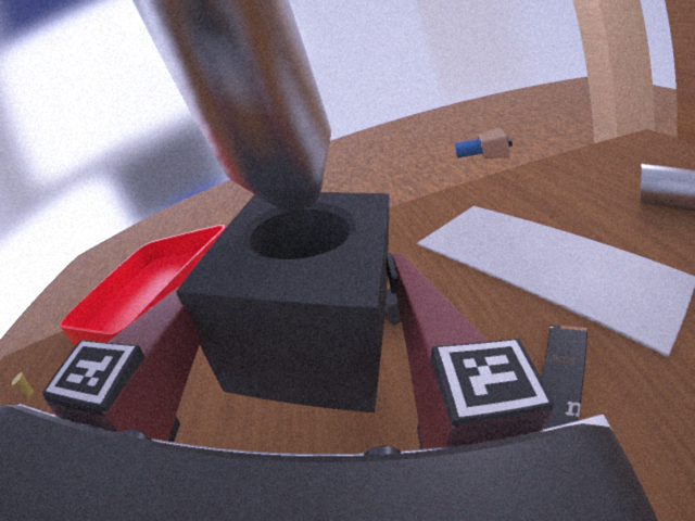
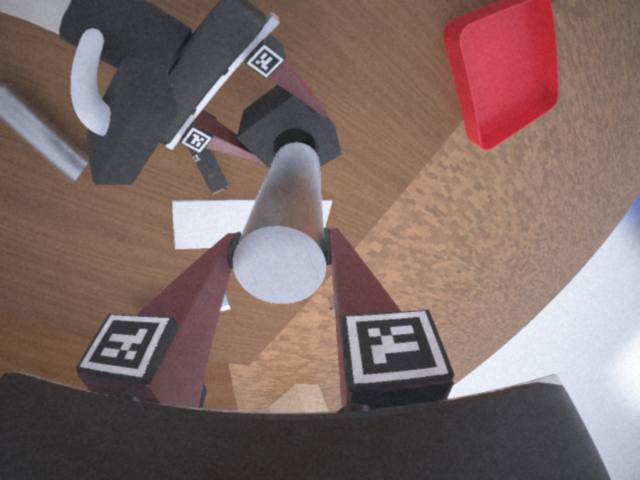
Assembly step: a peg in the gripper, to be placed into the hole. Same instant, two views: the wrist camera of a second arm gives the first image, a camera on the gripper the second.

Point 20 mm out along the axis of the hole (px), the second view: (295, 164)
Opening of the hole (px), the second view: (294, 148)
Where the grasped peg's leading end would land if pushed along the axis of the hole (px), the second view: (297, 151)
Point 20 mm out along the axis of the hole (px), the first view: (290, 161)
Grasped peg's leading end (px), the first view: (298, 195)
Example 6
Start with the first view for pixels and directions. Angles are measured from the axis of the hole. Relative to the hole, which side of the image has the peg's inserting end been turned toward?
Right
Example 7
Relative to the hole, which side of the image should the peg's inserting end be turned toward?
Left
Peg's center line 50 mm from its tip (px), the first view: (225, 30)
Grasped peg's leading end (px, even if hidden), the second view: (297, 158)
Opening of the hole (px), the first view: (298, 226)
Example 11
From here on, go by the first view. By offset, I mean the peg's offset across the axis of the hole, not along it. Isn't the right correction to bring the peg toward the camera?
Yes
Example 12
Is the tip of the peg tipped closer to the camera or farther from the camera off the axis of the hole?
Farther
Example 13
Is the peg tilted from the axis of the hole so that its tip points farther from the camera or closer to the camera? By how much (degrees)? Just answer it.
Farther, 15.0°
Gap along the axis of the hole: 8.6 mm
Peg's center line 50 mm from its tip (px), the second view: (293, 182)
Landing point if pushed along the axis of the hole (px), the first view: (301, 221)
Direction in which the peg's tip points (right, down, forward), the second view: [-0.02, -0.49, 0.87]
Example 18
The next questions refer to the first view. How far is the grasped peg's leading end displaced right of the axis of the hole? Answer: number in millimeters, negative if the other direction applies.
1.0
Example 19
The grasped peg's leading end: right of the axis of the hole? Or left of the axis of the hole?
Right
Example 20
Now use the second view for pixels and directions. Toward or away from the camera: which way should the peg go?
Toward the camera
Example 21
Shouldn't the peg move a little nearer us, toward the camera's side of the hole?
Yes
